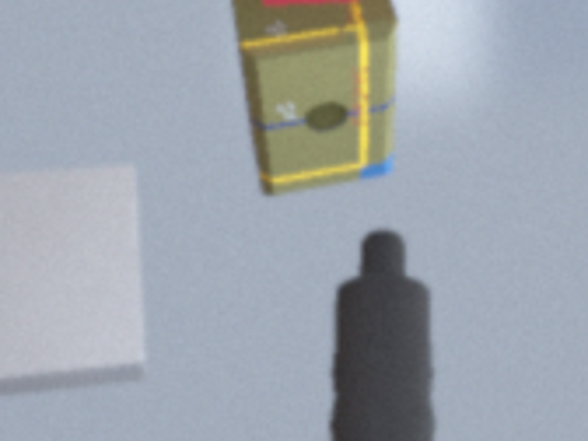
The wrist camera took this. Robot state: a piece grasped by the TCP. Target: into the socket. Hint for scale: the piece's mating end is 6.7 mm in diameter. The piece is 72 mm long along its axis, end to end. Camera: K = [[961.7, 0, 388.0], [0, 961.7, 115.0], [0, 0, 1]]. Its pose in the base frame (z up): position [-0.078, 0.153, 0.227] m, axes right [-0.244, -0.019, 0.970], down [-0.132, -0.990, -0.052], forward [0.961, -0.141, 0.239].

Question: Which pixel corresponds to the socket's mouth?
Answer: (326, 117)

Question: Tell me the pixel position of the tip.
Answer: (382, 238)

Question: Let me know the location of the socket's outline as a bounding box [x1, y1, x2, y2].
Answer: [304, 102, 347, 131]

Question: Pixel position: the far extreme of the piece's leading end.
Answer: (385, 247)

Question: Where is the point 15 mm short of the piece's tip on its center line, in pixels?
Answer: (382, 335)

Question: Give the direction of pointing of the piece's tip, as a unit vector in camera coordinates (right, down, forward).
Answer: [0.00, -0.82, 0.58]

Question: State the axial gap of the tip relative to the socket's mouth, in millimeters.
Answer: 29.0

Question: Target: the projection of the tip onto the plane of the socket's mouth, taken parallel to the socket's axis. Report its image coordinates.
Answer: (342, 91)

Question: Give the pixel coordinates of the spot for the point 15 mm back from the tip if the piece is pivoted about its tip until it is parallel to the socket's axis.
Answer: (407, 330)

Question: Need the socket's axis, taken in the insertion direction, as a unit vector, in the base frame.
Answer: [0.74, 0.67, -0.04]

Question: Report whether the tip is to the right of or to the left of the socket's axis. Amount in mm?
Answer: 3.8 mm right

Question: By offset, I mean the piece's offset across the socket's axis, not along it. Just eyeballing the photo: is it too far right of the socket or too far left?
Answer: It's too far right.

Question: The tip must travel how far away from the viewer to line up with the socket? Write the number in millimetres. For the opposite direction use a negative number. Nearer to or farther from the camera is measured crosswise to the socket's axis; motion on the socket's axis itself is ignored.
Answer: 5.5

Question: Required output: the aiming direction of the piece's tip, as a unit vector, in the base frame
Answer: [0.66, 0.73, 0.18]

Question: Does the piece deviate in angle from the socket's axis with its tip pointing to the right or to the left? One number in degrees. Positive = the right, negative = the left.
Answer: 14

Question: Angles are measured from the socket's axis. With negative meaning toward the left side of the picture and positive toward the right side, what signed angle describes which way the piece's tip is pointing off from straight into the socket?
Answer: +14°

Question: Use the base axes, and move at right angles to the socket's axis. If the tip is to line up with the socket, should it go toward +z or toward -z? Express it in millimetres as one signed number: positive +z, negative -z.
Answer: -2.1
